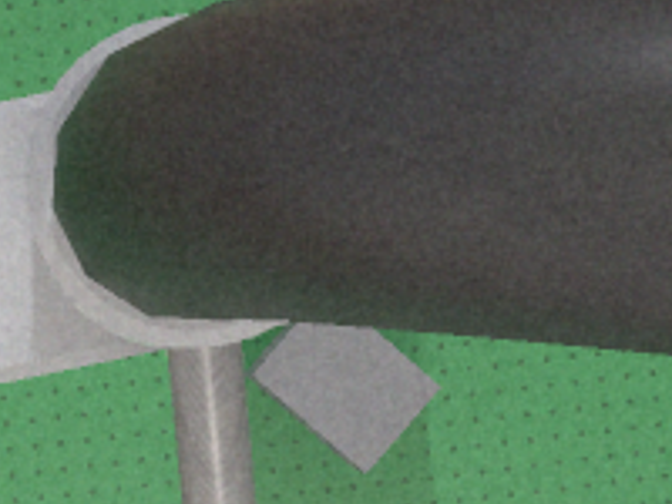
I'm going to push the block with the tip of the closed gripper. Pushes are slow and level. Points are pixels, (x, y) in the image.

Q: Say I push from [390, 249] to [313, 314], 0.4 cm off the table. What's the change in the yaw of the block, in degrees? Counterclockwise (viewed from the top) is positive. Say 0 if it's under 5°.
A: 42
